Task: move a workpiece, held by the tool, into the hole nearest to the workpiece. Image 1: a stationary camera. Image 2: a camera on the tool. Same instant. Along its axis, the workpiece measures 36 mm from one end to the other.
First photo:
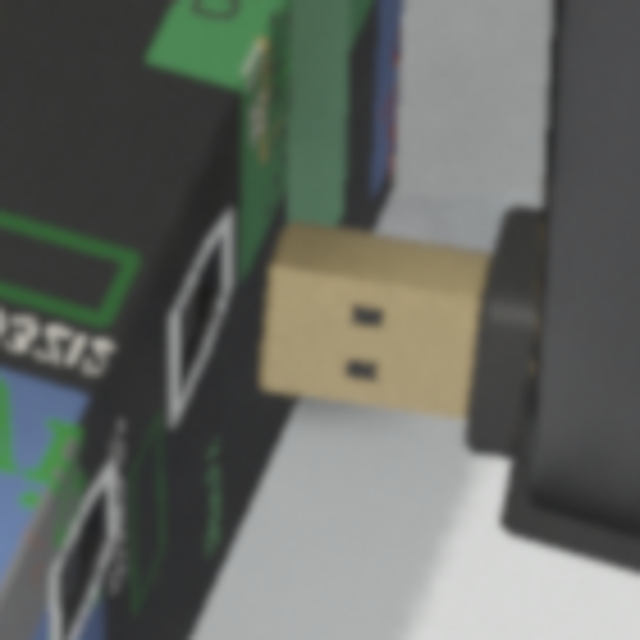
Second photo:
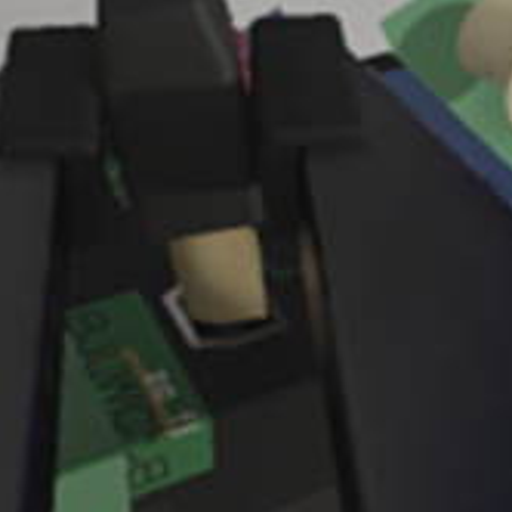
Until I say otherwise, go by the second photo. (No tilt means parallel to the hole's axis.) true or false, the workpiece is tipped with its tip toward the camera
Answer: false

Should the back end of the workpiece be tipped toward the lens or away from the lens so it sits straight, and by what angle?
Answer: Away from the lens, 4°

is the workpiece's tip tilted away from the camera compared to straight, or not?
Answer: yes

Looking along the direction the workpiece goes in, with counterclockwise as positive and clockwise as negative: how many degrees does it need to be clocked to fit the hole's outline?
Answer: 21°

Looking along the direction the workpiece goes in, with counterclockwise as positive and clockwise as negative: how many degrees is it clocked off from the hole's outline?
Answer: -21°

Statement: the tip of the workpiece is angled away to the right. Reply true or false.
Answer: true

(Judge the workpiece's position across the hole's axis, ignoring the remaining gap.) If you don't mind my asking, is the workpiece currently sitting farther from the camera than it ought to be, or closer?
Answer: closer

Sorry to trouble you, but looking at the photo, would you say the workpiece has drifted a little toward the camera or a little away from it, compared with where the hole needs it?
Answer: toward

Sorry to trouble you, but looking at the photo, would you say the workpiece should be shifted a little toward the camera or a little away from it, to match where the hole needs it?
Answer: away
